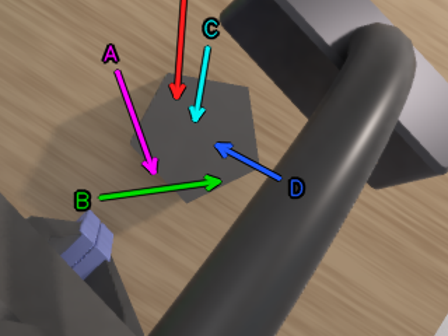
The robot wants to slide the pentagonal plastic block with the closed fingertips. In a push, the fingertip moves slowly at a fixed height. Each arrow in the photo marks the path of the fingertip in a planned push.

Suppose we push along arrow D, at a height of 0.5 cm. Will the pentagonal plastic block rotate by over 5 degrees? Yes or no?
No
